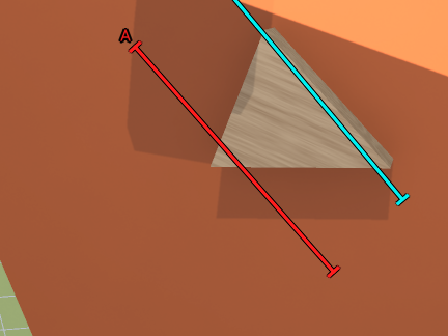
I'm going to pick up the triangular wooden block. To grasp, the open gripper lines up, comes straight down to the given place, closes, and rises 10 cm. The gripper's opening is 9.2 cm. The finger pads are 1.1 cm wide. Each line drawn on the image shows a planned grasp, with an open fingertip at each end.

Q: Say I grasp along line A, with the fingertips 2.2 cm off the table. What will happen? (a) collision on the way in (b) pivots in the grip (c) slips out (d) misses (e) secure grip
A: d
